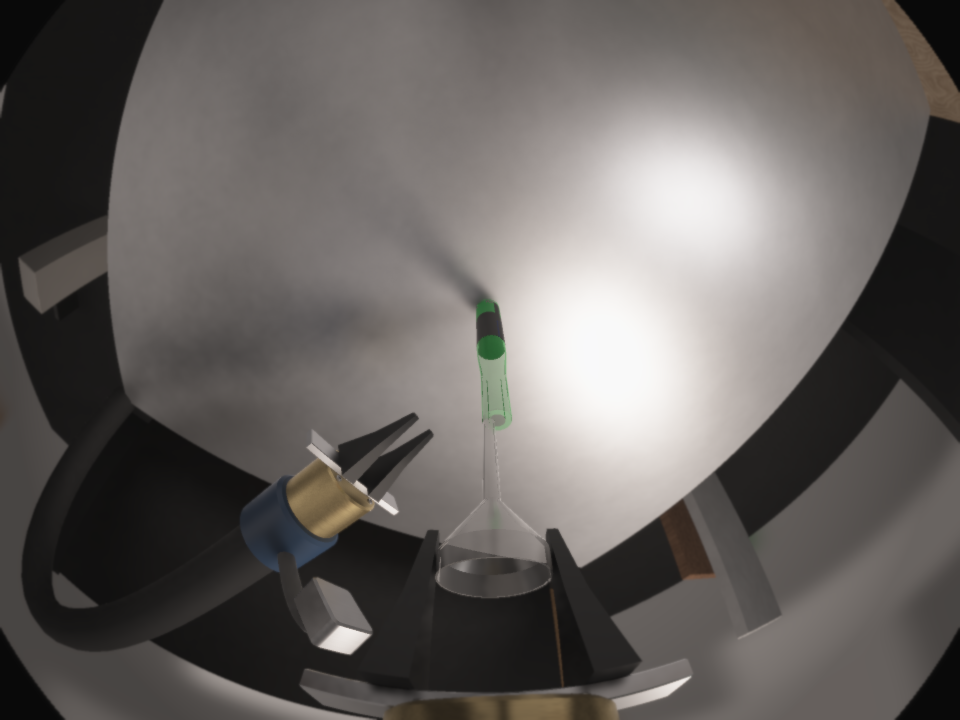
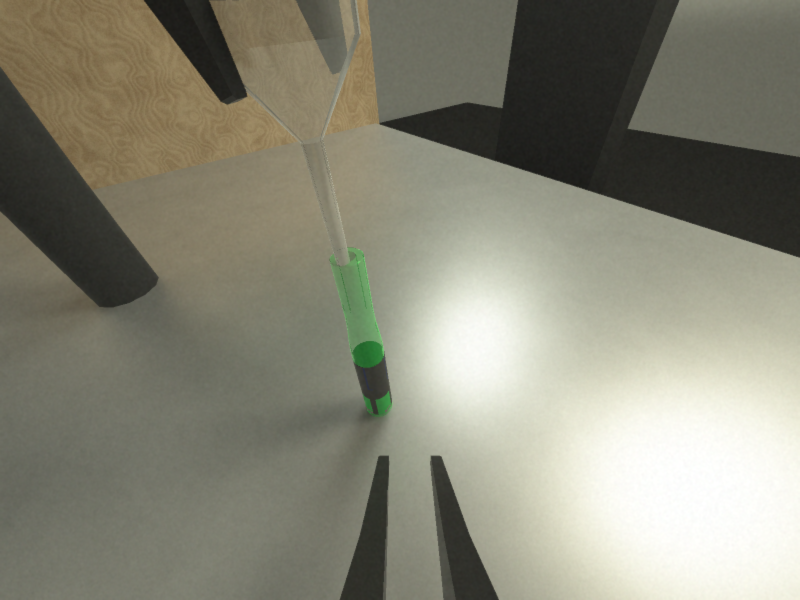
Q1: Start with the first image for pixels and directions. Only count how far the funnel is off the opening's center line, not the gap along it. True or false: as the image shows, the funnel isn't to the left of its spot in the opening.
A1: False
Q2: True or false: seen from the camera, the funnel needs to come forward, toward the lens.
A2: True
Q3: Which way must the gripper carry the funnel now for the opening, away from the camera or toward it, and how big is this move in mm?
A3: Toward the camera, 0.8 mm.
